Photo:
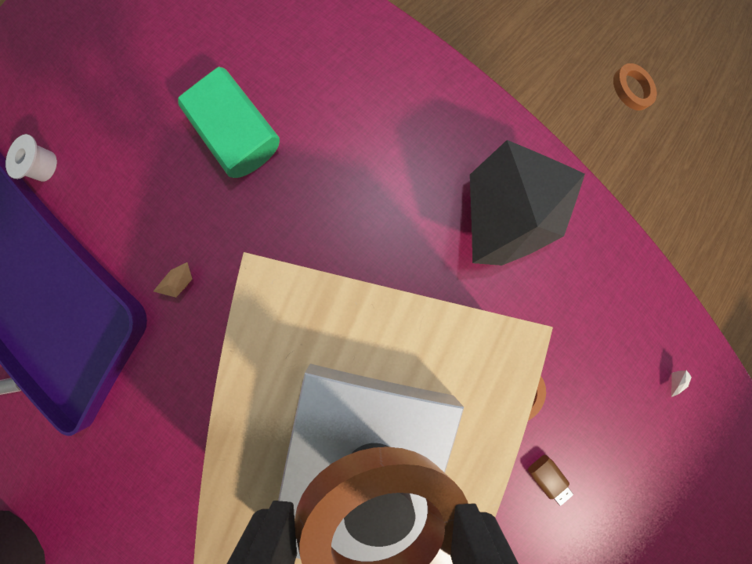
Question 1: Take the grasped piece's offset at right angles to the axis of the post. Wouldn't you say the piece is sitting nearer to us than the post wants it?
Yes

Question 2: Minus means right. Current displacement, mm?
1 mm

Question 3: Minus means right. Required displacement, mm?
-1 mm

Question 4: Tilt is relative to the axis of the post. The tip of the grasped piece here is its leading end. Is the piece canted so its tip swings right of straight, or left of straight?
Left

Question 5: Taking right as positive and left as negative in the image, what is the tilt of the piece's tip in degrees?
-13°
